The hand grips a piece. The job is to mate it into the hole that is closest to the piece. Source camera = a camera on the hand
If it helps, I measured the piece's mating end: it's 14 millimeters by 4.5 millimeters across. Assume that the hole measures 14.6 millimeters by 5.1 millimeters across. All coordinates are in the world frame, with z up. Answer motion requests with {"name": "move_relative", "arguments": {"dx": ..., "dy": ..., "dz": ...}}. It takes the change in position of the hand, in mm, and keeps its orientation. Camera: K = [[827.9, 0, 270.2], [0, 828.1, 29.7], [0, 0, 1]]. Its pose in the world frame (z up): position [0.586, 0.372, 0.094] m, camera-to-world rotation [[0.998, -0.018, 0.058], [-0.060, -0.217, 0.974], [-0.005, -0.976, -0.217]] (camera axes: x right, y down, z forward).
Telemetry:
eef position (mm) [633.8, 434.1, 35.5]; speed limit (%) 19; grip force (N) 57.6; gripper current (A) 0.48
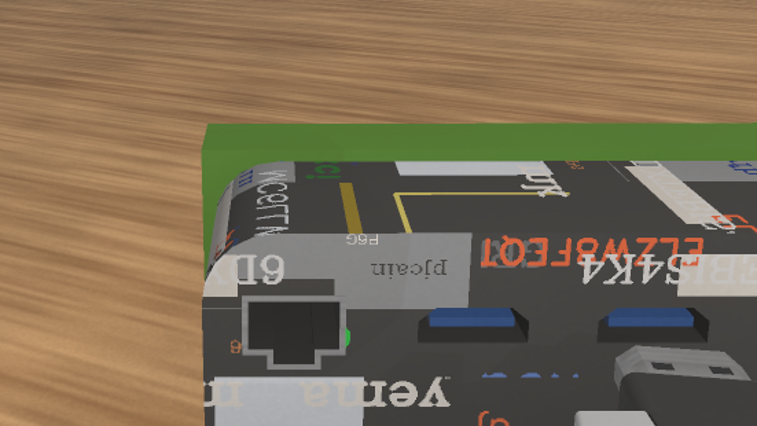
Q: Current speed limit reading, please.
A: 19%

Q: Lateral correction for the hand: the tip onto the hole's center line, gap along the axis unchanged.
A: {"name": "move_relative", "arguments": {"dx": 2.6, "dy": -0.2, "dz": -2.1}}
